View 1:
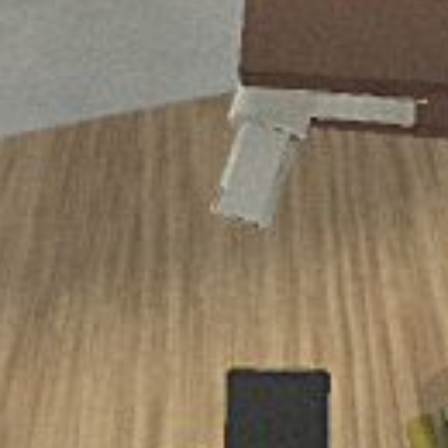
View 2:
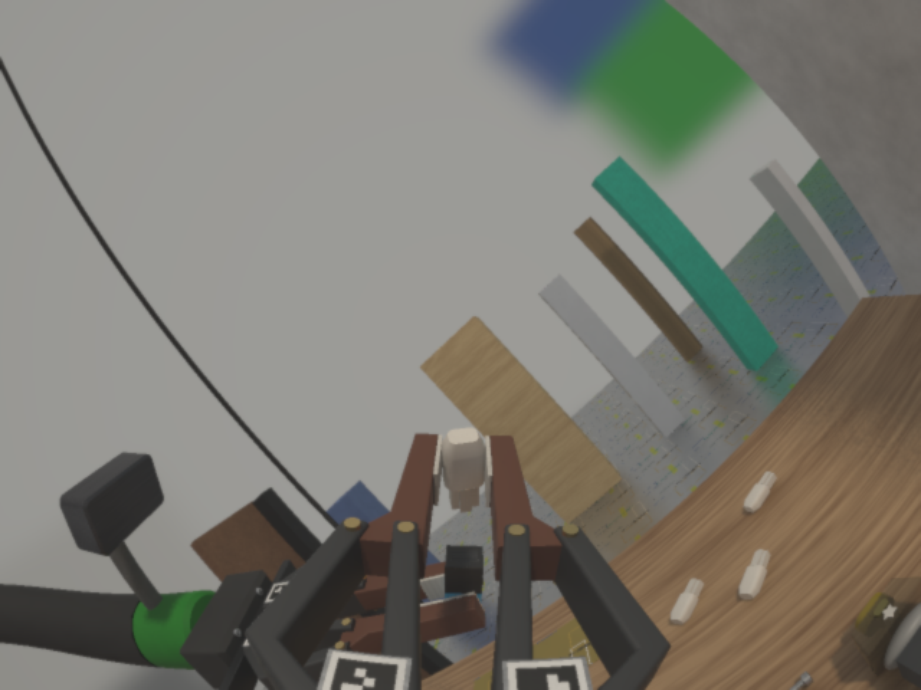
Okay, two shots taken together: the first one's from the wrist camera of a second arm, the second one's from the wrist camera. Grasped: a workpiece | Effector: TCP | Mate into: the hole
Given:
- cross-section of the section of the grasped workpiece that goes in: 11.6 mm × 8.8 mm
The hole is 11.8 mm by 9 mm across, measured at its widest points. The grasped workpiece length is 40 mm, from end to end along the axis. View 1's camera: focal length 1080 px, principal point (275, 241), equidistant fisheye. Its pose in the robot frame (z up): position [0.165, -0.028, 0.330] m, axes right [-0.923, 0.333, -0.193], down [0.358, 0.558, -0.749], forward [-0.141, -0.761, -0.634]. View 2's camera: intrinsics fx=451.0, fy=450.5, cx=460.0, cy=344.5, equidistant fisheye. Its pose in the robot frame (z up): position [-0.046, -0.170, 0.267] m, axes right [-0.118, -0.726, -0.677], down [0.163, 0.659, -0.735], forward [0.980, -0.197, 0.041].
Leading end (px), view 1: (233, 218)
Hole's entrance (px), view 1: (278, 368)
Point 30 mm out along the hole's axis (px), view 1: (283, 181)
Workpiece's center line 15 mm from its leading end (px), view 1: (264, 130)
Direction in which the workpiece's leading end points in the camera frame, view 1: [-0.33, 0.94, -0.04]
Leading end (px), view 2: (463, 502)
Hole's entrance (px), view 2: (464, 556)
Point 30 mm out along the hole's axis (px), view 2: (466, 500)
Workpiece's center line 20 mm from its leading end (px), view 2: (463, 471)
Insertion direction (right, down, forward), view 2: [-0.02, 0.97, 0.23]
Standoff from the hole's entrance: 23.8 mm
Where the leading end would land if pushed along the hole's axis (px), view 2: (462, 545)
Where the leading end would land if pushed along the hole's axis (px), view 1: (229, 367)

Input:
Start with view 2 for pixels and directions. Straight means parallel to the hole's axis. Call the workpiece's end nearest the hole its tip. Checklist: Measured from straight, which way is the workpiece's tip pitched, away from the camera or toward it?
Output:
The tip is pitched 18° away from the camera.

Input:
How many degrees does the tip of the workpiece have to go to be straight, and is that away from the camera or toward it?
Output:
18°, toward the camera

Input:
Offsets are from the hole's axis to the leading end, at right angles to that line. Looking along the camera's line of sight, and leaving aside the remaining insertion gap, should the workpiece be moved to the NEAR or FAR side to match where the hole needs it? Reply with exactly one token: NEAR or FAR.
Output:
NEAR

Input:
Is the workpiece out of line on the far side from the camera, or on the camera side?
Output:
On the far side from the camera, 7.8 mm.

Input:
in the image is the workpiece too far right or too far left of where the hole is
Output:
too far left

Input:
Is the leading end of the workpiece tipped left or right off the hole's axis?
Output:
Right

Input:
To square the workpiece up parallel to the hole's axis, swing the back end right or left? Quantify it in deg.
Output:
2 degrees right

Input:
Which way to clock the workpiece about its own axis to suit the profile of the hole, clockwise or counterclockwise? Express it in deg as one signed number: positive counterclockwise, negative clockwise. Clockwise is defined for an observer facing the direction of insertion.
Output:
-11

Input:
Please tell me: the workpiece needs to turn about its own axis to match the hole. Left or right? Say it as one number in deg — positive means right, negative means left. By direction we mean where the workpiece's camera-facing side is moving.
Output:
-11

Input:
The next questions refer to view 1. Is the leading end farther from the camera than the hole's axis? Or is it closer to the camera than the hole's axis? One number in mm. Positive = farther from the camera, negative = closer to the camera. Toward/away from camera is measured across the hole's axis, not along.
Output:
-0.7

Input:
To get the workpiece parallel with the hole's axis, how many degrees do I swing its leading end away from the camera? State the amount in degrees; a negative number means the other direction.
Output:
-2
